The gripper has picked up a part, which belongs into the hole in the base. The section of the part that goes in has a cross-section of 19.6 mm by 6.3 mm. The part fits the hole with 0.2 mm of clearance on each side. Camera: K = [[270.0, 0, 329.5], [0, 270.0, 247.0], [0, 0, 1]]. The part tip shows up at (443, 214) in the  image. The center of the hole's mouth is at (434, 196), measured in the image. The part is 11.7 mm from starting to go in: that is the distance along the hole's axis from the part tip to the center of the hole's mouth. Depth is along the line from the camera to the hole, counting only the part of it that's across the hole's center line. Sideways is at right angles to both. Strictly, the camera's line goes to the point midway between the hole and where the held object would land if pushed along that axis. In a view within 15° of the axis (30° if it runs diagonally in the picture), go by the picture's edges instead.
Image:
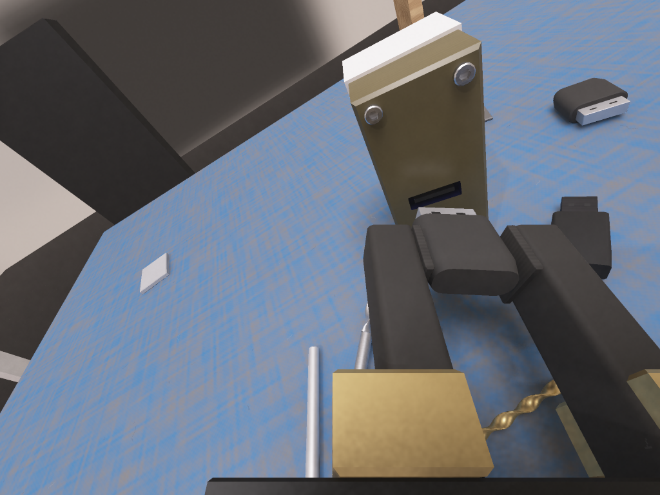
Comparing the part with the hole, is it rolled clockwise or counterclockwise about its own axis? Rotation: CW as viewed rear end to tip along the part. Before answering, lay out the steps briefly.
Across its tip, its midline runs from (416, 214) to (470, 215)
Matched to the hole, that would run from (416, 222) to (471, 206)
So it's rolled about 24° clockwise
=> Clockwise
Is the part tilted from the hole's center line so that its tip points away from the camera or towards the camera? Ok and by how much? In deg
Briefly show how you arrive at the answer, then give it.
If it were straight, the part would be seen about 44° from end-on
It's seen about 38° from end-on
Its rear end leans 44 - 38 = 6° towards the camera, so its tip points away from the camera
=> 6 degrees away
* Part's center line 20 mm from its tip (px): (459, 251)
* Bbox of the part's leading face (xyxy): [414, 206, 473, 222]
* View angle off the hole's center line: 40 degrees
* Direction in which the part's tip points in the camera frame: [0.06, -0.66, 0.75]
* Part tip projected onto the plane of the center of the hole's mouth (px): (435, 196)
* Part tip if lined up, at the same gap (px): (442, 215)
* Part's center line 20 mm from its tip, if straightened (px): (460, 255)
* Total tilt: 6 degrees
